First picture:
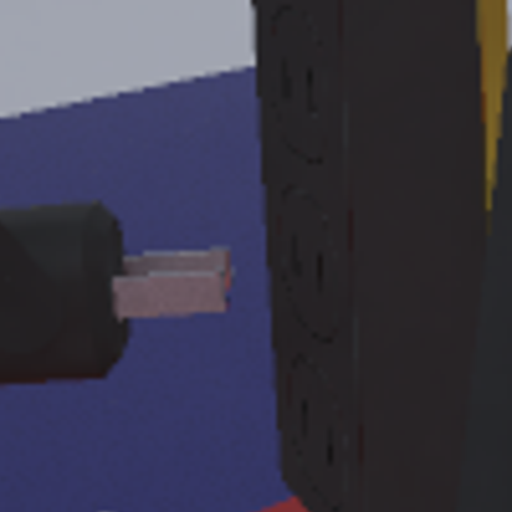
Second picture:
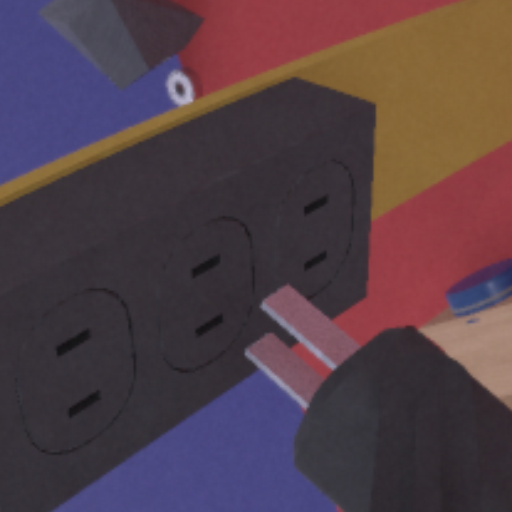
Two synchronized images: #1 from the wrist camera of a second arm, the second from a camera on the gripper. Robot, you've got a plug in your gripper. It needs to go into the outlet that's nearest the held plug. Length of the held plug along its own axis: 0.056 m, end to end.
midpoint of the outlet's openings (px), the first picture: (307, 263)
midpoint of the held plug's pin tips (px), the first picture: (228, 278)
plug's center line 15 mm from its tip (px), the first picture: (135, 285)
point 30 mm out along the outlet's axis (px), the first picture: (126, 289)
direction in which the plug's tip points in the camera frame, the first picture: [1.00, -0.08, -0.03]
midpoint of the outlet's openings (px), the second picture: (207, 296)
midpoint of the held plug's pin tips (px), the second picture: (264, 318)
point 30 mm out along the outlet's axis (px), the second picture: (337, 366)
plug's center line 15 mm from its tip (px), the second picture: (329, 375)
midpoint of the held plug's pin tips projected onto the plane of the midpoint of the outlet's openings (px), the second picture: (207, 288)
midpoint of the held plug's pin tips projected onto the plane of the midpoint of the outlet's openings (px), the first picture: (311, 267)
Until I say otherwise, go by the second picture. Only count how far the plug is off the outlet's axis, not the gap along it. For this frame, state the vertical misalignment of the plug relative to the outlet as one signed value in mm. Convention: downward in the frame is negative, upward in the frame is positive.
+1.2 mm
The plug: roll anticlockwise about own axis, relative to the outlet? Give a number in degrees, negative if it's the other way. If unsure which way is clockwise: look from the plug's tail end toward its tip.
1.0
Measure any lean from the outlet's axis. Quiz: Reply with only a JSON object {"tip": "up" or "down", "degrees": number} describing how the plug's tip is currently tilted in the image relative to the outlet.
{"tip": "up", "degrees": 12.3}
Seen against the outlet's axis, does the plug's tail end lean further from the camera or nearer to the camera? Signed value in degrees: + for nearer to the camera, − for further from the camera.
-15.6
